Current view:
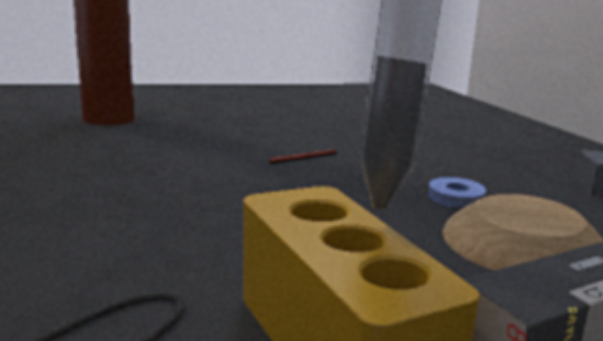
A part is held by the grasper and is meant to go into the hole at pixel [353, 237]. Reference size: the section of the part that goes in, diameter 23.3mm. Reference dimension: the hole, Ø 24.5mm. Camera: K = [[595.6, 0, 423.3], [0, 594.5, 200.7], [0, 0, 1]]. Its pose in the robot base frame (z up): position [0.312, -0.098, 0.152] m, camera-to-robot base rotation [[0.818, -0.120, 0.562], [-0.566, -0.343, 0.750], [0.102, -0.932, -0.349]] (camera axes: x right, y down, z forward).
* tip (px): (379,209)
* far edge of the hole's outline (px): (355,225)
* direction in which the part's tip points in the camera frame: [-0.16, 0.96, 0.25]
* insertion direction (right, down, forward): [-0.10, 0.93, 0.35]
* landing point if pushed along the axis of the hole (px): (378,225)
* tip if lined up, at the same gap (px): (354,220)
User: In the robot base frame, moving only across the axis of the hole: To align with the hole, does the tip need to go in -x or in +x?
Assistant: -x
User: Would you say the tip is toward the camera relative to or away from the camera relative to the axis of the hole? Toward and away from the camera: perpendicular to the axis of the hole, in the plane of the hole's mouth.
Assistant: away
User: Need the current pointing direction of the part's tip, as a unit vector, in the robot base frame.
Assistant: [-0.11, -0.05, -0.99]
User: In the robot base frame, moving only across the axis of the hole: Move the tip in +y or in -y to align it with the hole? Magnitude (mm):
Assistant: -y, 7.0 mm
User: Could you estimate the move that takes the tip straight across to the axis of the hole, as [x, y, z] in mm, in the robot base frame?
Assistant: [-15.7, -7.0, 0.0]
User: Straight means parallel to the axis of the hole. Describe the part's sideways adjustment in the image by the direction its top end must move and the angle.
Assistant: Left, 3.9°
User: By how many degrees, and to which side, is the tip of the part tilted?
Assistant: 3.9° to the left
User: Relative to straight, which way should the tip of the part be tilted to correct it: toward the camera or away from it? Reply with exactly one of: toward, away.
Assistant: away
